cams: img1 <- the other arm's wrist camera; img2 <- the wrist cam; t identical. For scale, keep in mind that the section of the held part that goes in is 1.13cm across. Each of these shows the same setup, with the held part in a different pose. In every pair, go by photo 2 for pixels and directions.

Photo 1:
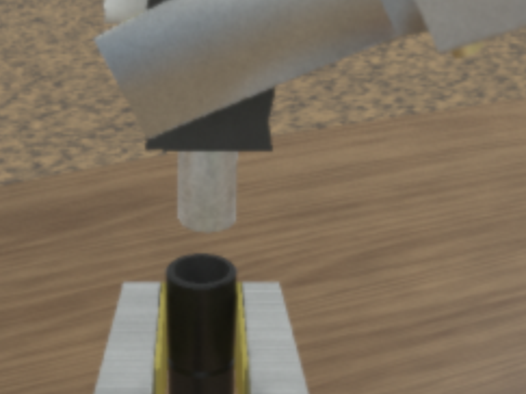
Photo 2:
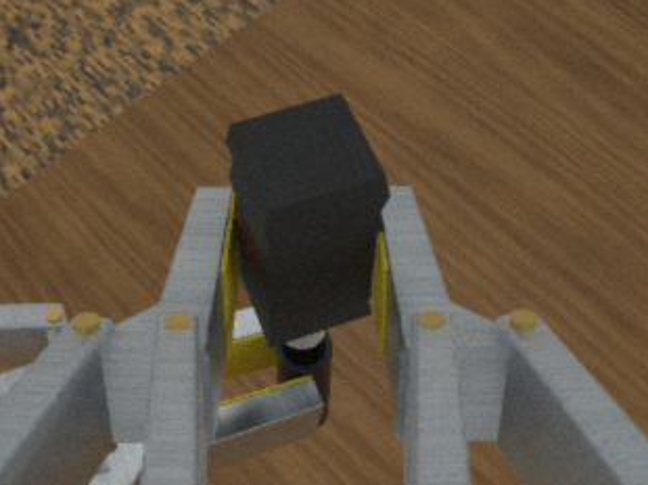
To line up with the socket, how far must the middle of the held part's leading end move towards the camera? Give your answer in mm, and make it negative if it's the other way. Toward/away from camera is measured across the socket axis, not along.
-1.5
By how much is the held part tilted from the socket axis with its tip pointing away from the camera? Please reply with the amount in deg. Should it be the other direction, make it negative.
0
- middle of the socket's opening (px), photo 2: (303, 345)
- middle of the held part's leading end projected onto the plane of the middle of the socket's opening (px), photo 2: (302, 350)
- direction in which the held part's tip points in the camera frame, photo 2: [0.02, 0.55, 0.83]

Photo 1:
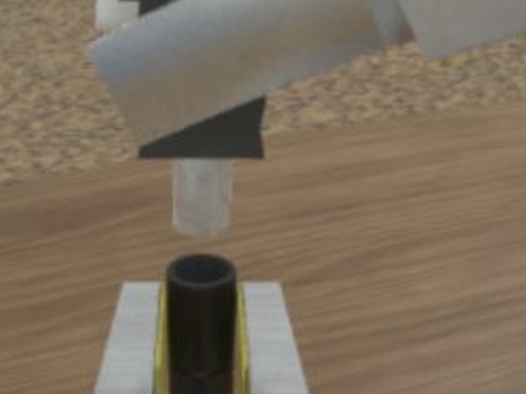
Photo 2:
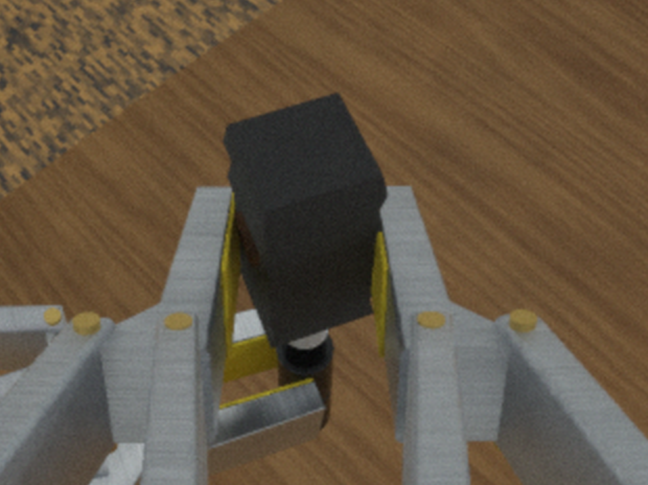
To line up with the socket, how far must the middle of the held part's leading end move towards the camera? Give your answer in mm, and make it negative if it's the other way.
0.0
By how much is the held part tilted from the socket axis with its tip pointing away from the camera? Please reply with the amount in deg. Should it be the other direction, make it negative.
0
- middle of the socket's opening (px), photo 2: (305, 348)
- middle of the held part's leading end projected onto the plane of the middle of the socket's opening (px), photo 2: (305, 348)
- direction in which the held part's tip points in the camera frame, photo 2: [0.04, 0.55, 0.83]

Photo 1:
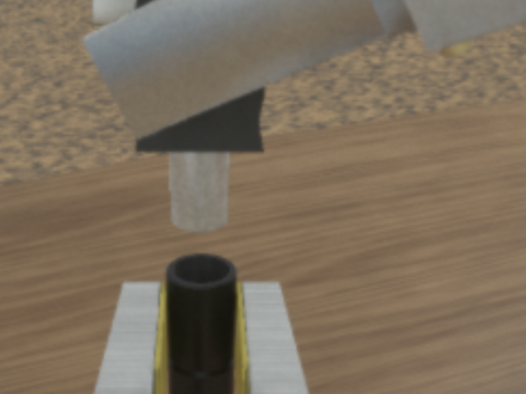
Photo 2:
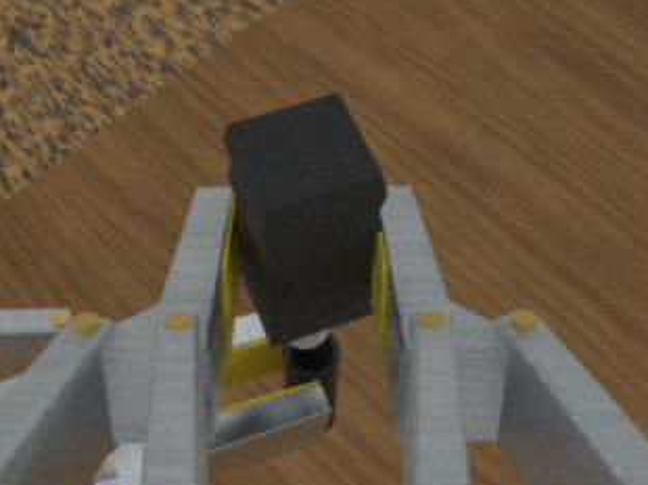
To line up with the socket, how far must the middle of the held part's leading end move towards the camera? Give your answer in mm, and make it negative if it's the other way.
-0.2
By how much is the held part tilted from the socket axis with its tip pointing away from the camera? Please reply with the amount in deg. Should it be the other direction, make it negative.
0
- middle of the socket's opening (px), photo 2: (311, 350)
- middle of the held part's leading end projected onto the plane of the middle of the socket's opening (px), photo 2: (305, 351)
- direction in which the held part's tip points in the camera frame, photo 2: [0.04, 0.55, 0.83]

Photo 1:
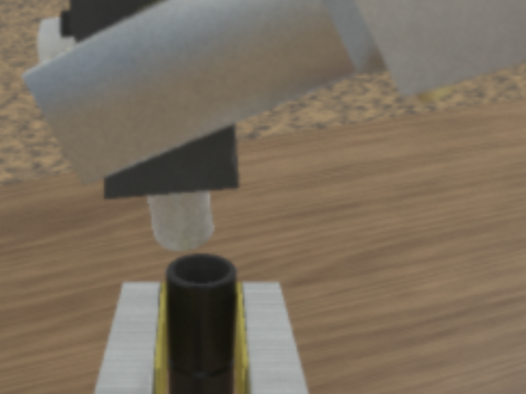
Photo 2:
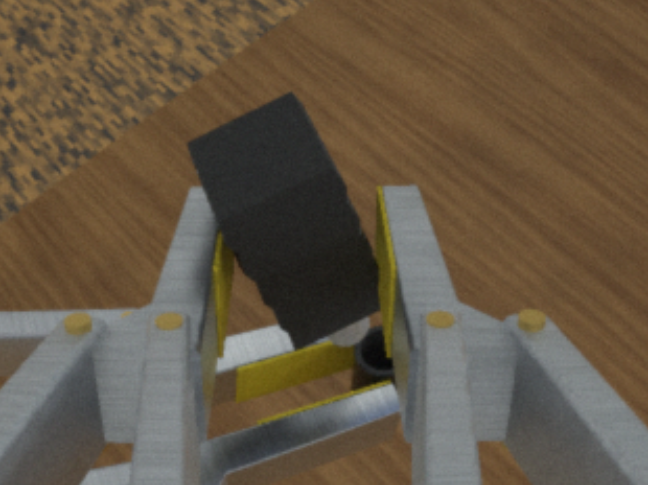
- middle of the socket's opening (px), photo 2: (382, 350)
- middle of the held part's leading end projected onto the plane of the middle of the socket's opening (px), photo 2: (345, 350)
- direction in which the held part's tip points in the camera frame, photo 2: [0.31, 0.53, 0.79]

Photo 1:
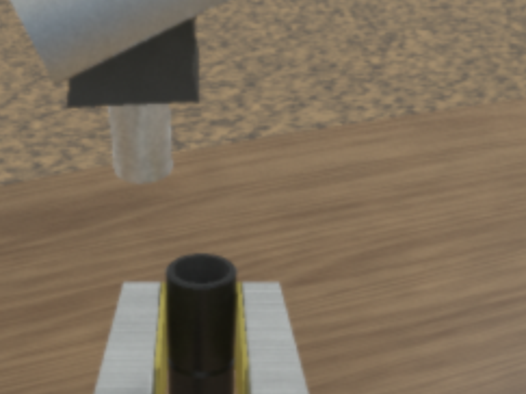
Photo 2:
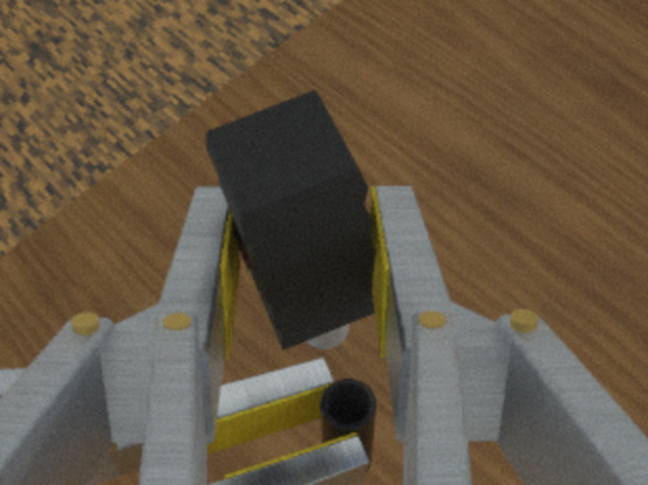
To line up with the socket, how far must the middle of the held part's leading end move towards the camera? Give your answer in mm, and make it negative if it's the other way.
+9.8
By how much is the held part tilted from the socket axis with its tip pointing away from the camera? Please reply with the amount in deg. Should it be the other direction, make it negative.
0
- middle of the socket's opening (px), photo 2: (348, 403)
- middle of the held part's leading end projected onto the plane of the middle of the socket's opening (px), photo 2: (327, 369)
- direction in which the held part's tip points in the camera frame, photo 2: [0.17, 0.55, 0.82]

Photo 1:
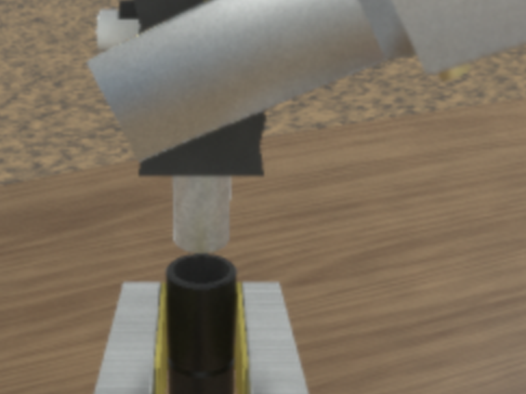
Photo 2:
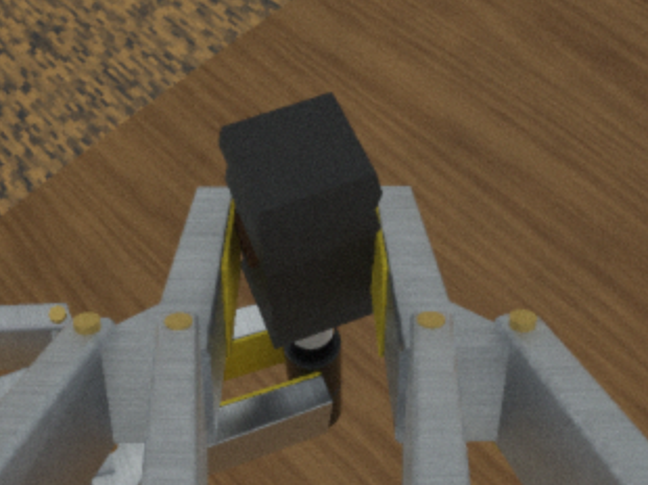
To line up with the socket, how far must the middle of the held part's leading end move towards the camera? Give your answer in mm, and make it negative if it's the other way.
0.0
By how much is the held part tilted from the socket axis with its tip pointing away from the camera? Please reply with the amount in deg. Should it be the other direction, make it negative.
0
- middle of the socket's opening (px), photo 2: (311, 341)
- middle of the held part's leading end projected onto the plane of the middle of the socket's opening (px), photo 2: (311, 341)
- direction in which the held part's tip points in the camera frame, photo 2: [0.08, 0.55, 0.83]
